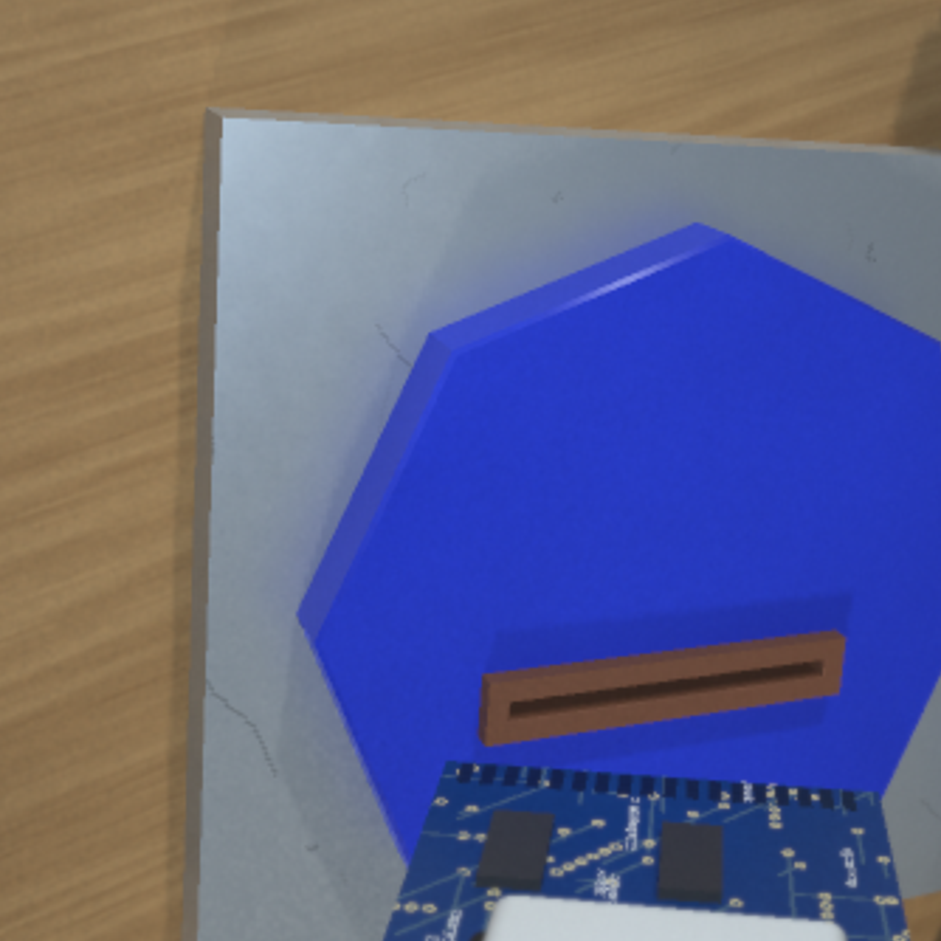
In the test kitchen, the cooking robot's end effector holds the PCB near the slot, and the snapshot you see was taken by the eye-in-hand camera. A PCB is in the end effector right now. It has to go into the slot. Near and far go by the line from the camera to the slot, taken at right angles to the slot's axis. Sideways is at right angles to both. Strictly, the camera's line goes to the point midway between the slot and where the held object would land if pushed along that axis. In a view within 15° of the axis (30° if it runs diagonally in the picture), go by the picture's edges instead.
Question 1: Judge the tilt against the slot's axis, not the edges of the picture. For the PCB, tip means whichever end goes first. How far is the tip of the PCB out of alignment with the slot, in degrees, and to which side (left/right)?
19 degrees, right
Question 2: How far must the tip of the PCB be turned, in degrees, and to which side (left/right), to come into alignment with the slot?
19 degrees, left
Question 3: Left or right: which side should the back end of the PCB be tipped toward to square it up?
Right
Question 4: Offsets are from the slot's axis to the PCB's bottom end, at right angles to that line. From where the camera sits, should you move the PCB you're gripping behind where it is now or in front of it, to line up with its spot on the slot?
Behind
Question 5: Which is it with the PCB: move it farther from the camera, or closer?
Move it farther from the camera, 17.4 mm.
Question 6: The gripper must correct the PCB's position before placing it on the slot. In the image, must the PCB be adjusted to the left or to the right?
To the right
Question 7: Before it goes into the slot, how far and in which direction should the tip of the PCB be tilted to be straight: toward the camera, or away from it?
20° toward the camera
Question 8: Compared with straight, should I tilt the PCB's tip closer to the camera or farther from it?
Closer to the camera.
